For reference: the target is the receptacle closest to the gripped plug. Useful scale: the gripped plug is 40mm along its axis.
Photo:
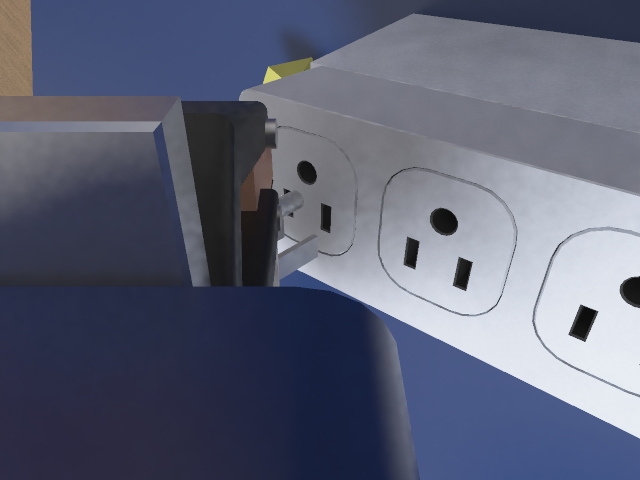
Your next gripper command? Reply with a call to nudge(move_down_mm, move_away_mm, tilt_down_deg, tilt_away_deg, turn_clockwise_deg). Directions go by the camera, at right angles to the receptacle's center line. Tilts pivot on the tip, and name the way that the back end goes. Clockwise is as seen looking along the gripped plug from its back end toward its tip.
nudge(-4.5, -1.7, 3, -6, 0)
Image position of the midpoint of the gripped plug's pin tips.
(299, 218)
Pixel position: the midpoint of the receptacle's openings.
(306, 193)
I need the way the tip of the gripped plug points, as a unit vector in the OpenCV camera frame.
[0.70, -0.41, 0.59]
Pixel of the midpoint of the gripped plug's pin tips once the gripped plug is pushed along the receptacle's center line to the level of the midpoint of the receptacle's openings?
(311, 210)
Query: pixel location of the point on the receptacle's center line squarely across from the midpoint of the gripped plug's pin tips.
(293, 200)
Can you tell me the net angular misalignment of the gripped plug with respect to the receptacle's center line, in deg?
6.6
